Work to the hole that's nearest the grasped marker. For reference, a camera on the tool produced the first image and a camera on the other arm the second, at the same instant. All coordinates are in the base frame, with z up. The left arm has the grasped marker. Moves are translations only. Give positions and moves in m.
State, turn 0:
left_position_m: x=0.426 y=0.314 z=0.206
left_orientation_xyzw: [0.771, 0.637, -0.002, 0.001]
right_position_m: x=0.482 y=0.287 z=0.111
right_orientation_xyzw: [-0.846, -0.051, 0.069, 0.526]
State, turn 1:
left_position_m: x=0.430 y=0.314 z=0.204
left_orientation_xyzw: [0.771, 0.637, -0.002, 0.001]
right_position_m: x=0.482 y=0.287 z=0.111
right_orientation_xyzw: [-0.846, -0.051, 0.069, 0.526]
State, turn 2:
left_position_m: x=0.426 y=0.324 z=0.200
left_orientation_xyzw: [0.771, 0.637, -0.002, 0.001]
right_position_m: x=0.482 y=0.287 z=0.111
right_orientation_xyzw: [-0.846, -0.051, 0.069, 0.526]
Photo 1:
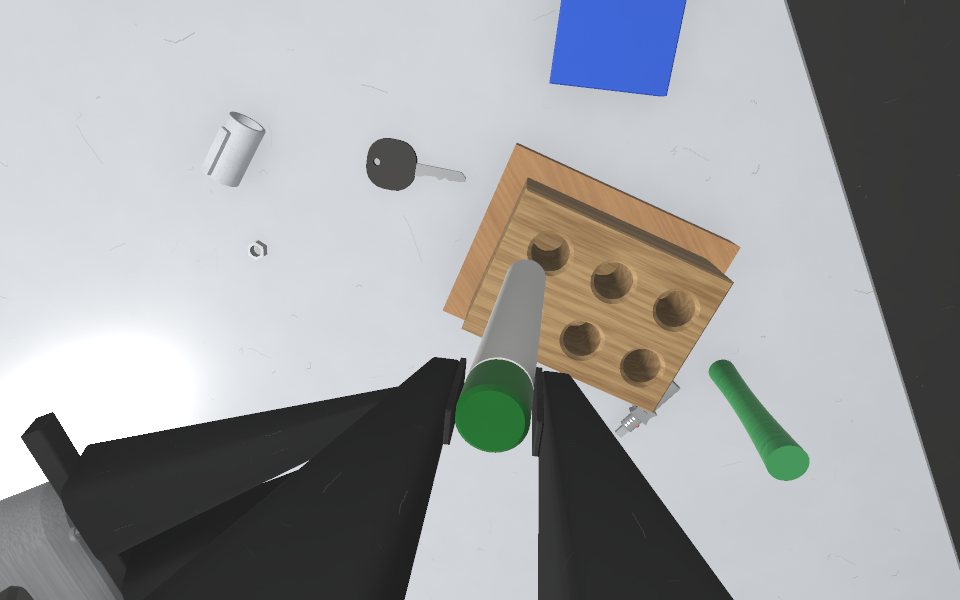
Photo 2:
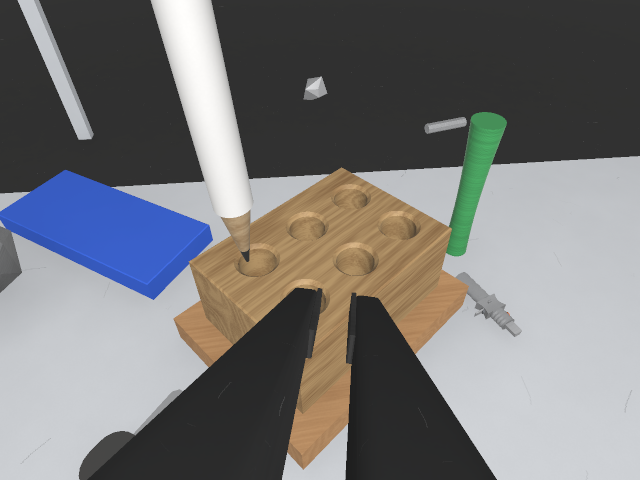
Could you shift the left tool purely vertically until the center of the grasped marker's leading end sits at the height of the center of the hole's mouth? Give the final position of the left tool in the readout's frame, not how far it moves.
x=0.426 y=0.324 z=0.191
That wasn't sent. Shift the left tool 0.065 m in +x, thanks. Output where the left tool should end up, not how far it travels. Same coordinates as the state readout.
x=0.491 y=0.324 z=0.200
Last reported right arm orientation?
[-0.846, -0.051, 0.069, 0.526]
